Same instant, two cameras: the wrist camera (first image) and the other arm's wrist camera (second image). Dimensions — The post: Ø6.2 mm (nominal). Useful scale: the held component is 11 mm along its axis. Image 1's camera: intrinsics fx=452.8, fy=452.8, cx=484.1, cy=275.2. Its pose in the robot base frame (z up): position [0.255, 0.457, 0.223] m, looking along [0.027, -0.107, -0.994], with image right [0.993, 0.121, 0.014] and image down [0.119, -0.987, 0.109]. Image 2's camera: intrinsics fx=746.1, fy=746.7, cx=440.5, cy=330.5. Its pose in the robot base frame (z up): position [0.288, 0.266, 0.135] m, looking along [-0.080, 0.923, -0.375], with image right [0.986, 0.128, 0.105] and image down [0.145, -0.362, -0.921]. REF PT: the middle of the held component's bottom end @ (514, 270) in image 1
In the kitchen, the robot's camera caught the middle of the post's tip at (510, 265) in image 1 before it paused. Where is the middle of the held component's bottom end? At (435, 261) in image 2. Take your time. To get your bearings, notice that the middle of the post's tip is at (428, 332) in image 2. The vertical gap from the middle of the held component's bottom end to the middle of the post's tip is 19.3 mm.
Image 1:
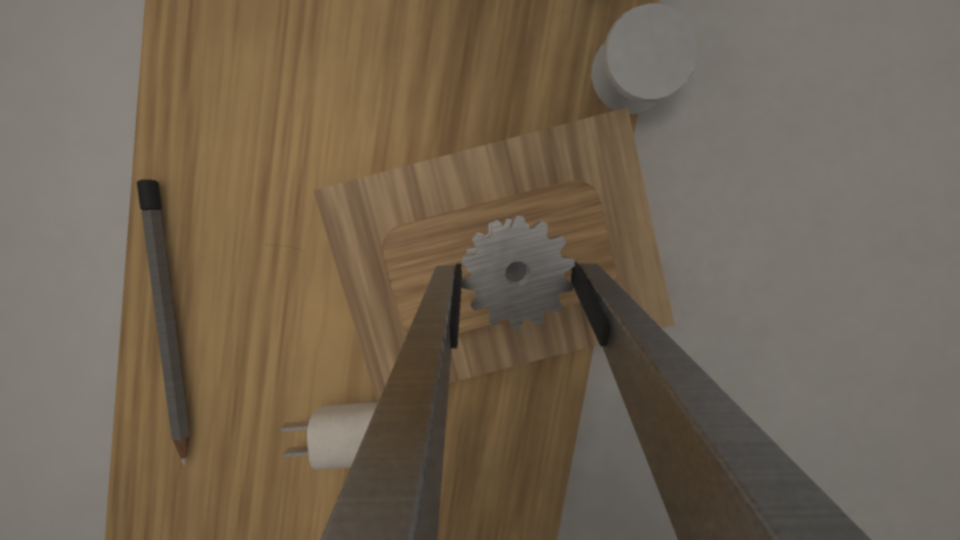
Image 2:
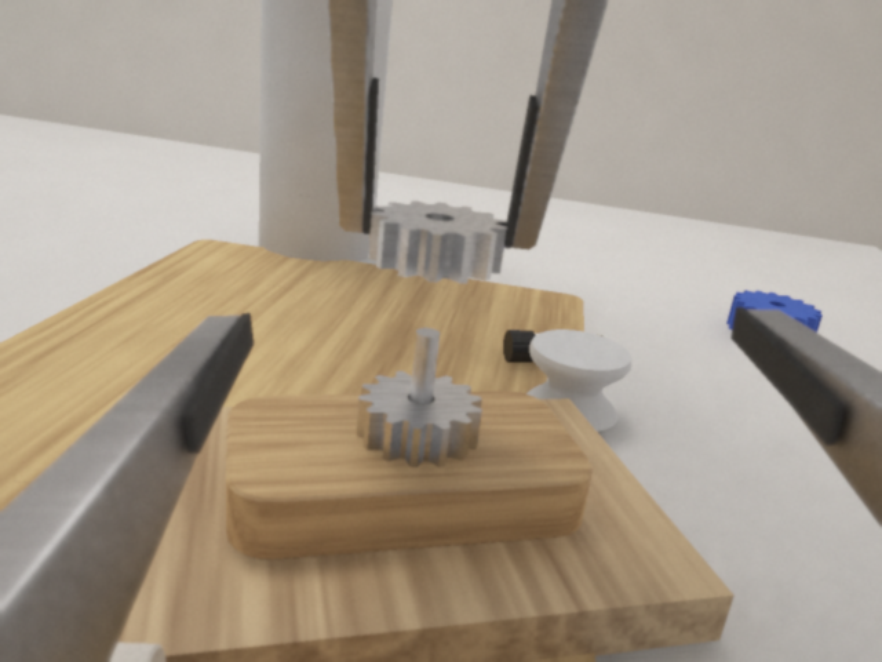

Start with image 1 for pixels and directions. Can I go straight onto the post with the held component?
Yes. It's lined up and straight, so slide it straight on.
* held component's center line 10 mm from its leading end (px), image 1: (517, 273)
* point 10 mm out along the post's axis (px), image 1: (513, 267)
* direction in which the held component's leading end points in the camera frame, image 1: [-0.01, -0.11, 0.99]
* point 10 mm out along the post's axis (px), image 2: (432, 296)
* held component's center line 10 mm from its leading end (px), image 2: (439, 222)
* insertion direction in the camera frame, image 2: [-0.10, 0.92, 0.38]
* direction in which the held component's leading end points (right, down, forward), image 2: [-0.10, 0.92, 0.38]
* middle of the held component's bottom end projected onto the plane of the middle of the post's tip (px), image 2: (427, 332)
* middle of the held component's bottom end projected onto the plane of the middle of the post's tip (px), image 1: (510, 264)
